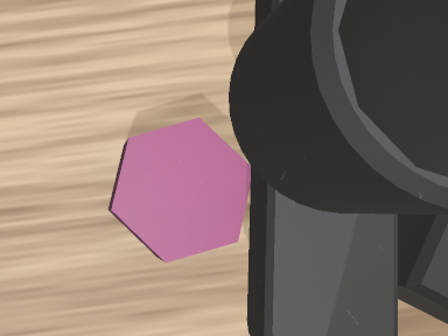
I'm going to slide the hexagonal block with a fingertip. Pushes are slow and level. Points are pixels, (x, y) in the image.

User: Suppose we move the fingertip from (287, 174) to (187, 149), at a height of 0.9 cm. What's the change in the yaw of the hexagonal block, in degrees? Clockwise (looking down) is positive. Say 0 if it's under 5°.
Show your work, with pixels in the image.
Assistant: In the image, it goes mostly left.
The center of mass is at (177, 190).
The push's line passes above the center of mass.
Pushing left, above the center of mass, turns it counterclockwise.
Answer: -21
